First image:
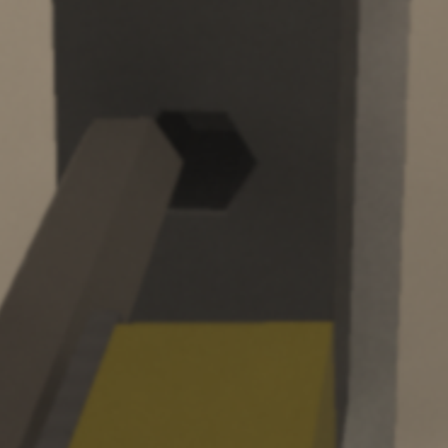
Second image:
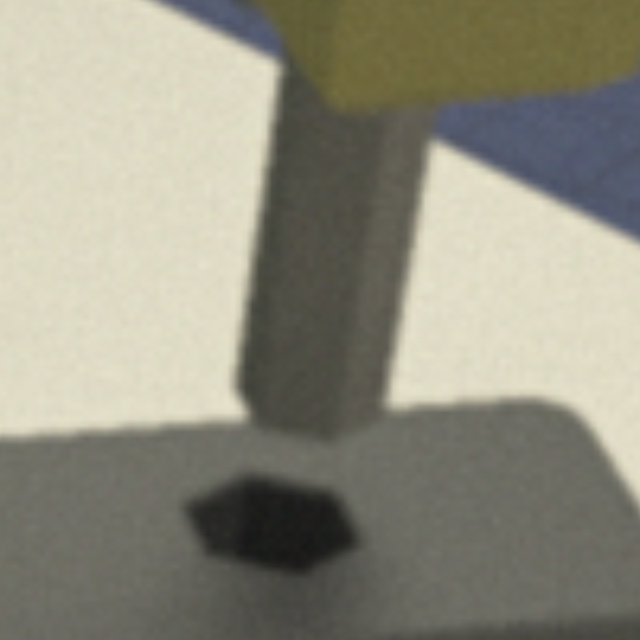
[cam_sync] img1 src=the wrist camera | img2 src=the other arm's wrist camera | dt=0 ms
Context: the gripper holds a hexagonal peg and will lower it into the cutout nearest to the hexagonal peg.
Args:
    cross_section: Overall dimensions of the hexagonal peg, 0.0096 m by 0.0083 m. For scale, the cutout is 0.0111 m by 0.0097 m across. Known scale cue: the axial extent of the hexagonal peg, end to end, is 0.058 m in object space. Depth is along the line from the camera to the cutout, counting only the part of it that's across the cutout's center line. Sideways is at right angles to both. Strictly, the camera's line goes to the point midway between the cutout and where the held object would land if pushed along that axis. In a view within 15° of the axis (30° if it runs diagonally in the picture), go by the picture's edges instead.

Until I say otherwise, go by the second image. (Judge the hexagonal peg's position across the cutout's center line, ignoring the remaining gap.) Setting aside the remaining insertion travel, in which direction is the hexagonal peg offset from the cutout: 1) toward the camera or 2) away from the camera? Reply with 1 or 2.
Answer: 2
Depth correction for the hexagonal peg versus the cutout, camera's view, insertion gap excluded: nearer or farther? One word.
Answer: nearer
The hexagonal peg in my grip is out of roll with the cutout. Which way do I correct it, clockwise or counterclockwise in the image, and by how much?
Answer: Clockwise, by 3°.
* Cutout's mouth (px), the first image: (193, 163)
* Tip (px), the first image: (125, 162)
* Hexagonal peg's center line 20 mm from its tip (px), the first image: (69, 299)
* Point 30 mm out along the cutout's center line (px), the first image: (117, 374)
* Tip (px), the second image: (308, 401)
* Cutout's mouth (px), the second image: (271, 521)
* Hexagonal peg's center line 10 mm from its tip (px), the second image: (330, 263)
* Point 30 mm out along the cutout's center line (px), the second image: (336, 91)
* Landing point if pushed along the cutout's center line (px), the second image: (296, 477)
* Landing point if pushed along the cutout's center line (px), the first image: (139, 130)
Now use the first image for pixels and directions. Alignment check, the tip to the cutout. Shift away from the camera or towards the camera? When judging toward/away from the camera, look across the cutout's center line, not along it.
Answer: Away
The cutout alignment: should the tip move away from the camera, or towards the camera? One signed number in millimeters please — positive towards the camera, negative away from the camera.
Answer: -1
